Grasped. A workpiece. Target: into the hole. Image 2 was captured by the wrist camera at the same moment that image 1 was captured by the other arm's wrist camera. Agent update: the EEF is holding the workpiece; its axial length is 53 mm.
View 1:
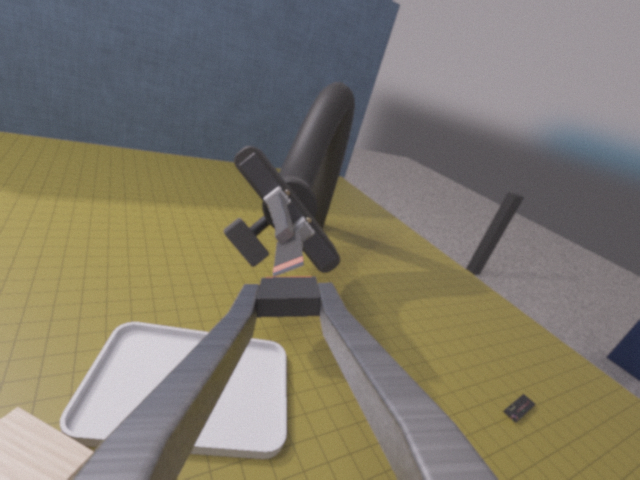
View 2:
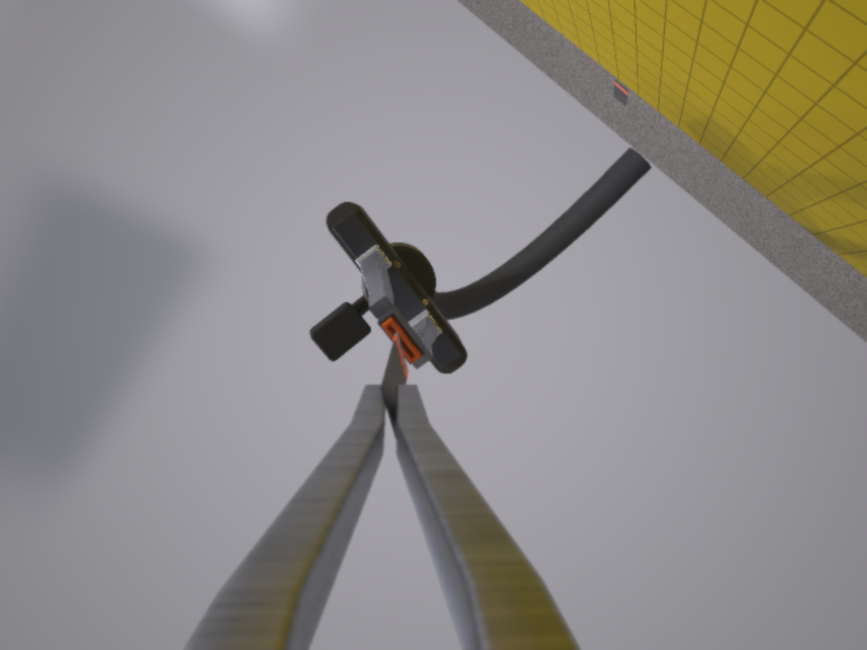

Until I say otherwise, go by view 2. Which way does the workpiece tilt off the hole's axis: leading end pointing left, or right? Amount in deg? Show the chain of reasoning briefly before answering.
Leading end at (401, 352)
50 mm back along its center line: (389, 409)
If it were straight, that would be at (403, 399)
The difference has a component of 14.5 px left
At about 3.38 px/mm, that's 14.5 / 3.38 = 4.3 mm
Its back end leans asin(4.3 / 50) = 5° that way, so its leading end points right
Final answer: Right, 5°

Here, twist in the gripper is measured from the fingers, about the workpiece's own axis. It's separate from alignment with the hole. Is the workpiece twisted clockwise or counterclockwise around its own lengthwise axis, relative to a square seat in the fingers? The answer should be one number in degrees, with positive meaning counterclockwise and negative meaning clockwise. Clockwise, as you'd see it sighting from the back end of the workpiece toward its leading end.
15

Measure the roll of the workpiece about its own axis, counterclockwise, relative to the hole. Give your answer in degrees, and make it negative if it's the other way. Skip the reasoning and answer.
-22

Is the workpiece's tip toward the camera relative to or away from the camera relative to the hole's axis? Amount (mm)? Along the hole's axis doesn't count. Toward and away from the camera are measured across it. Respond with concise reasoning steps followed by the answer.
Leading end at (401, 352), hole at (401, 342)
Gap along the axis ≈ 17.6 mm
Pushed straight in, it lands at (401, 341)
Its miss has a component of 1.1 px toward the camera
Scale that way ≈ 2.21 px/mm
Offset = 1.1 / 2.21 = 0.5 mm
Final answer: Toward, 0.5 mm

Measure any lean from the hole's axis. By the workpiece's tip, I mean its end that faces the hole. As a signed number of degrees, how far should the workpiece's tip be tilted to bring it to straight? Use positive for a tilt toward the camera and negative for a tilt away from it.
-3°
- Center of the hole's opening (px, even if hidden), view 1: (288, 281)
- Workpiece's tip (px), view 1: (288, 270)
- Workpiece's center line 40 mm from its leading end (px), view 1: (288, 244)
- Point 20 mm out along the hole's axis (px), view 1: (289, 268)
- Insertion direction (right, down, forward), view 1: [0.07, 0.23, -0.97]
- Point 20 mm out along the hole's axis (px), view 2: (402, 355)
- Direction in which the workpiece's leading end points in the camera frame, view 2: [0.02, -0.28, 0.96]
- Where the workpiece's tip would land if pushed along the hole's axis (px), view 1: (288, 282)
